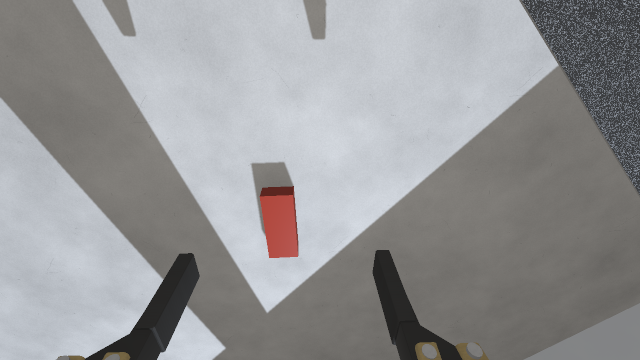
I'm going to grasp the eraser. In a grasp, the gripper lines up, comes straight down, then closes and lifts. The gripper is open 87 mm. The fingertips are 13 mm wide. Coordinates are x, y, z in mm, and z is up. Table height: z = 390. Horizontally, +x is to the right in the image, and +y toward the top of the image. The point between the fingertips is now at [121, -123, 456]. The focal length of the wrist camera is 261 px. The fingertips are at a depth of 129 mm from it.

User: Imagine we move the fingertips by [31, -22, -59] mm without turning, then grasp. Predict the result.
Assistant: A finger hits the eraser on the way in.

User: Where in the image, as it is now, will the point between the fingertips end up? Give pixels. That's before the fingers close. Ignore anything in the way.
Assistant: [336, 224]
